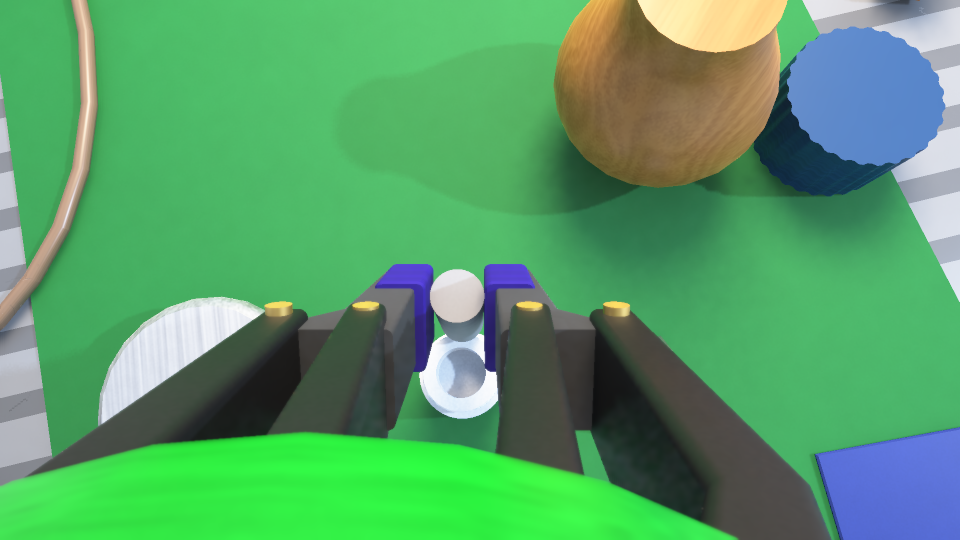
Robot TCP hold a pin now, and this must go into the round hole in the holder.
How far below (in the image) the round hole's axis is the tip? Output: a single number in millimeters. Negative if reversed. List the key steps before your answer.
Tip at (462, 320), round hole at (460, 372)
Gap along the axis ≈ 5.0 mm
Pushed straight in, it lands at (463, 322)
Its miss has a component of 49.6 px toward the top of the picture
Scale that way ≈ 3.17 px/mm
Offset = 49.6 / 3.17 = 15.6 mm
Answer: -15.6
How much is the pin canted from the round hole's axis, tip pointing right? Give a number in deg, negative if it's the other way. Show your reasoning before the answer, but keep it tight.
Tip at (462, 320)
30 mm back along its center line: (458, 302)
If it were straight, that would be at (454, 305)
The difference has a component of 3.6 px right
At about 3.83 px/mm, that's 3.6 / 3.83 = 0.9 mm
Its back end leans asin(0.9 / 30) = 2° that way, so its tip points left
Answer: -2
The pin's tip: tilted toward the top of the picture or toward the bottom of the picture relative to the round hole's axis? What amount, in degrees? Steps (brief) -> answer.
Tip at (462, 320)
30 mm back along its center line: (458, 302)
If it were straight, that would be at (454, 305)
The difference has a component of 2.2 px toward the top of the picture
At about 3.8 px/mm, that's 2.2 / 3.8 = 0.6 mm
Its back end leans asin(0.6 / 30) = 1° that way, so its tip points toward the bottom of the picture
Answer: 1° down
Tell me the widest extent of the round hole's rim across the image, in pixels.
51
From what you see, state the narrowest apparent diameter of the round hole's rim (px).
50
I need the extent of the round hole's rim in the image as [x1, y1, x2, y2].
[436, 347, 485, 398]
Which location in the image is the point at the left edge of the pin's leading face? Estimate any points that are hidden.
(440, 320)
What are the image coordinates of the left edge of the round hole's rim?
(436, 372)
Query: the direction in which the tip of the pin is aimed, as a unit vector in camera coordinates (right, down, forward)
[0.00, 0.24, 0.97]
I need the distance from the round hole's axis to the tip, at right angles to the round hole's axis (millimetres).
15.7
